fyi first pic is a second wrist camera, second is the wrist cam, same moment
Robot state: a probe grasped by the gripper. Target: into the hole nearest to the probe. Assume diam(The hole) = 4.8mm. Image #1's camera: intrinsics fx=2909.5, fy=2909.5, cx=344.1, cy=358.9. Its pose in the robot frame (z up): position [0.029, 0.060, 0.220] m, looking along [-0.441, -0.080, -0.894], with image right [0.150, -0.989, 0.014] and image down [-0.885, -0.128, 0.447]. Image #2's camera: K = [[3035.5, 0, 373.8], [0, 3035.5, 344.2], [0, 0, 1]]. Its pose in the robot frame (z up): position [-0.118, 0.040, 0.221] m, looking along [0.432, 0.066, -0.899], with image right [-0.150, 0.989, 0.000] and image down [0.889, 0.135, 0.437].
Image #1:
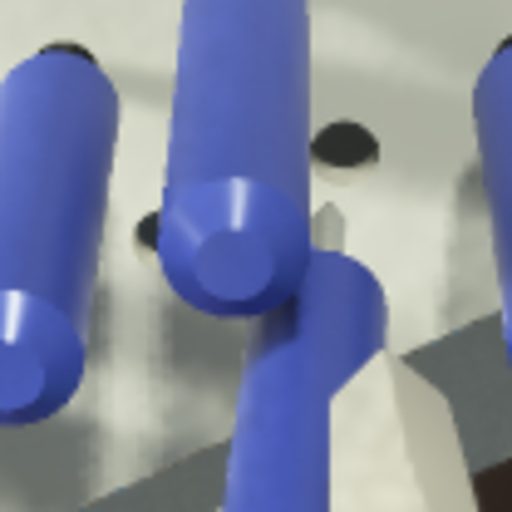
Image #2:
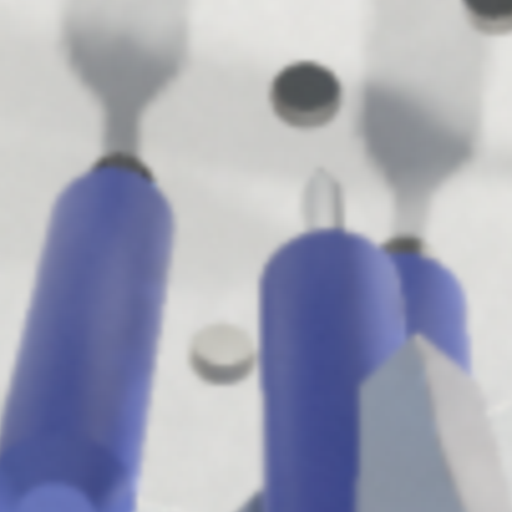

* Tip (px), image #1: (329, 203)
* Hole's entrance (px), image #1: (344, 154)
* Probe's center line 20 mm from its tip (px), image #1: (318, 331)
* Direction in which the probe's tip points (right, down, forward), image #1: [0.03, -0.43, 0.90]
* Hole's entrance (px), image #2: (306, 95)
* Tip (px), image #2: (320, 169)
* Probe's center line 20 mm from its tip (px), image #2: (330, 314)
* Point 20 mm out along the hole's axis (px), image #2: (299, 217)
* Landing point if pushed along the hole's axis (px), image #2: (323, 107)
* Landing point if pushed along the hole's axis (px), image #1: (328, 142)
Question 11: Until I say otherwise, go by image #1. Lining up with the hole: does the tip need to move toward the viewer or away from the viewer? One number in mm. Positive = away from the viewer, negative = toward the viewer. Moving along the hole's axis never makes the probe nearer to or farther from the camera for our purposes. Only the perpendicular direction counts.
0.9
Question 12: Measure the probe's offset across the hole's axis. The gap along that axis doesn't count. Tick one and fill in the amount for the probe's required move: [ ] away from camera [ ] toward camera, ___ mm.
Away from camera, 0.9 mm
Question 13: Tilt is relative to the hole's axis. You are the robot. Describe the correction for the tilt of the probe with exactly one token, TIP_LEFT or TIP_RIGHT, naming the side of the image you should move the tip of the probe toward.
TIP_LEFT
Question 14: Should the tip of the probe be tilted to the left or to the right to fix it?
The tip should be tilted to the left.
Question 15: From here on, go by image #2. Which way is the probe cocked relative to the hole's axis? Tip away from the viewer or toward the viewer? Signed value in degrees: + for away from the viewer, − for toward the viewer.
-1
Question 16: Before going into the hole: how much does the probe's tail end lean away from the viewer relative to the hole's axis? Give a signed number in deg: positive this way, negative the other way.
1
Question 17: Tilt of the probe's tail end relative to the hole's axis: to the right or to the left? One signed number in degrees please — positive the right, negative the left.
3
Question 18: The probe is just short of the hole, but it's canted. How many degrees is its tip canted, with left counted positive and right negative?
+3°
